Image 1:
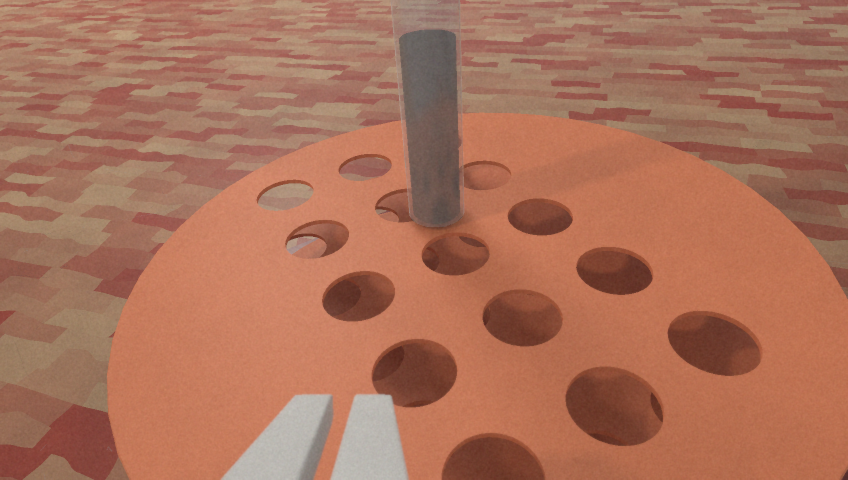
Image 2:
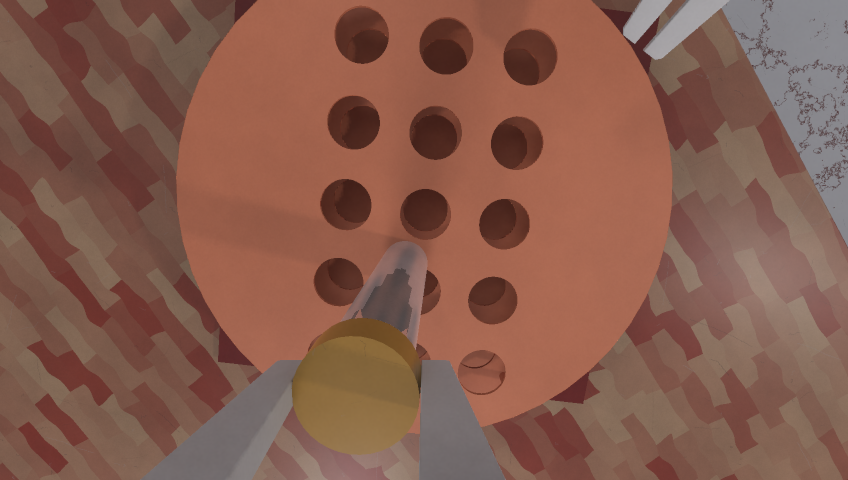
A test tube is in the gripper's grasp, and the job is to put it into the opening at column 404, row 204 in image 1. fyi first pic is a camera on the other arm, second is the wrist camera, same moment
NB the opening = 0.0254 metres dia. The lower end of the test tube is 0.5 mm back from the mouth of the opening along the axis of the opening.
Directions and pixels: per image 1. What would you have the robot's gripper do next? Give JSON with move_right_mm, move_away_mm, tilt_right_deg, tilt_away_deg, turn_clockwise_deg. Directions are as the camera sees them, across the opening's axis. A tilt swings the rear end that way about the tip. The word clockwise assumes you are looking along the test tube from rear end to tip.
{"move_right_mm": -12.8, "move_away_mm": 9.8, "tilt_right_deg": -1, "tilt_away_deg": -2, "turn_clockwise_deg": 0}
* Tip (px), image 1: (436, 213)
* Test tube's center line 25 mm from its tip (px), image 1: (433, 158)
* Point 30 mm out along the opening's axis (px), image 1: (397, 140)
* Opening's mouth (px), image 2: (415, 291)
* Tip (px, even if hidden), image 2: (405, 262)
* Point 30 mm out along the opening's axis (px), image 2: (414, 310)
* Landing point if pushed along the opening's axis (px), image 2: (405, 262)
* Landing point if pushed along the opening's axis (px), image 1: (436, 214)
